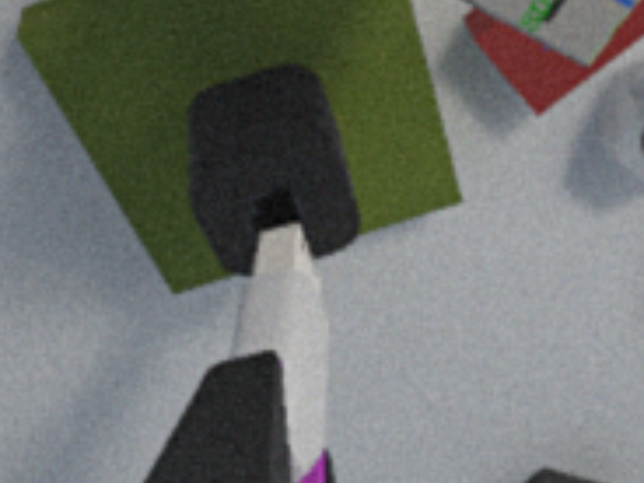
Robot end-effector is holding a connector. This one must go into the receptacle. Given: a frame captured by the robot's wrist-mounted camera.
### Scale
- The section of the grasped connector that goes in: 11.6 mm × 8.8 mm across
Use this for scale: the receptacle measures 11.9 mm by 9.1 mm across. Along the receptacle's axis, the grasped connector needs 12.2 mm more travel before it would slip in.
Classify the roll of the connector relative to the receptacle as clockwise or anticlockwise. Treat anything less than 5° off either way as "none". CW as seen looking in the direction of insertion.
none
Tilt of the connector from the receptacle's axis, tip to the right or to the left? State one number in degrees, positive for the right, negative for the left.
8
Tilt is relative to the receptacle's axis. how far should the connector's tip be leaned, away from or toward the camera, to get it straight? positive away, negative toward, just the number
-6°
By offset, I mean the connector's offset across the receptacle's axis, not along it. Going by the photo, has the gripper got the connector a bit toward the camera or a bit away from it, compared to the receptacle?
A bit toward the camera, 1.3 mm.
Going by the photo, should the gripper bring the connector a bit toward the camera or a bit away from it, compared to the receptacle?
A bit away from the camera, 1.3 mm.
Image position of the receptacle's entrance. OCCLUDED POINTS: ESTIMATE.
(281, 218)
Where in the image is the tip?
(291, 254)
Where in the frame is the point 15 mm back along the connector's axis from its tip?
(286, 306)
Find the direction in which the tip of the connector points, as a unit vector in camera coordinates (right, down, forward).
[-0.03, -0.62, 0.78]
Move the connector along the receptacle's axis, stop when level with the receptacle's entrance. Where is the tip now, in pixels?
(285, 212)
